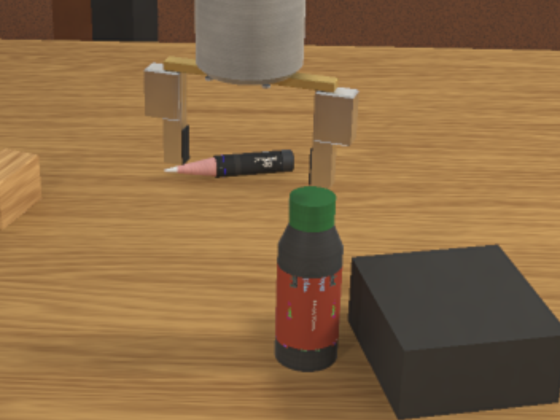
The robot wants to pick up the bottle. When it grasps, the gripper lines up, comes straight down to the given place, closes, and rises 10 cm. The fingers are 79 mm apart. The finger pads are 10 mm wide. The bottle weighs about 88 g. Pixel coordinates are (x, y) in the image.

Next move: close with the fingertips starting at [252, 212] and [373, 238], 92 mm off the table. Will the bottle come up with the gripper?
Yes
